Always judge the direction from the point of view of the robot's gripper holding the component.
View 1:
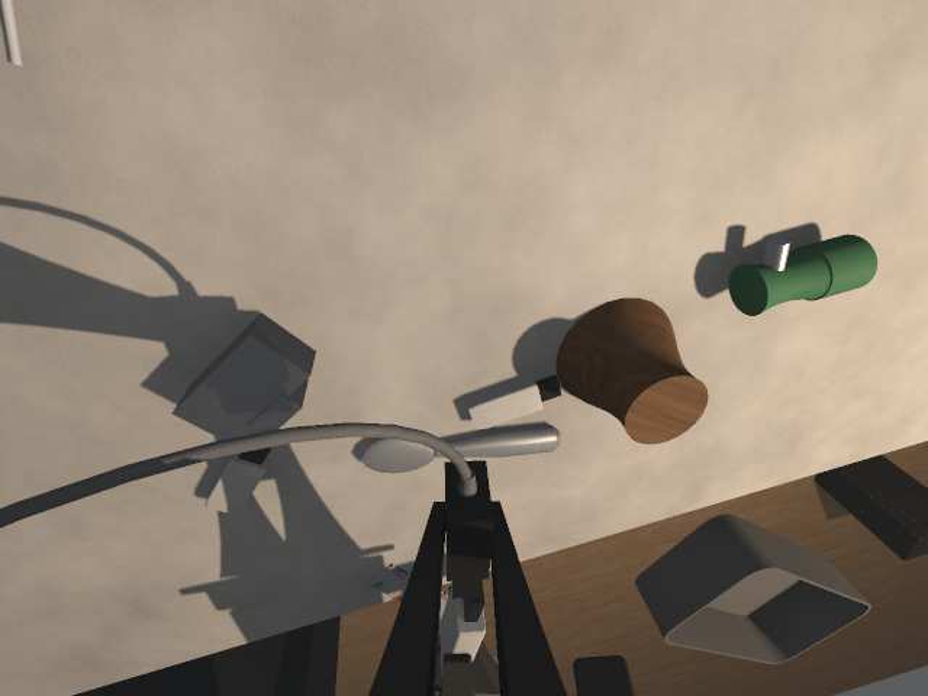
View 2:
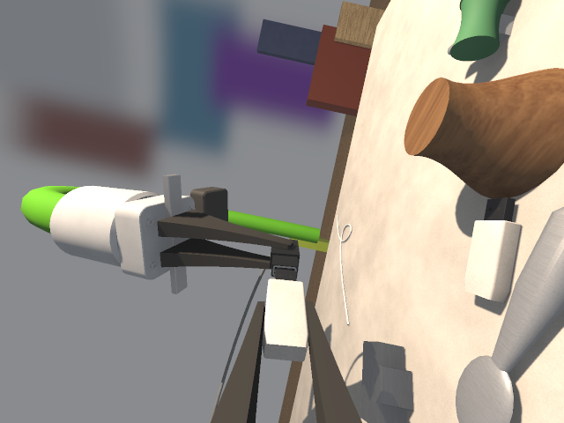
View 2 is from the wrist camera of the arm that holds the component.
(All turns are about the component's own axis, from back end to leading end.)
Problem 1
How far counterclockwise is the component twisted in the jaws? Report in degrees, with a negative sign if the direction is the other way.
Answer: -7
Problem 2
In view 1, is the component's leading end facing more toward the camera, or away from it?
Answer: Toward
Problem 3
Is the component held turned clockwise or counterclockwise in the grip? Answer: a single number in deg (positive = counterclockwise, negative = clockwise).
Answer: -7
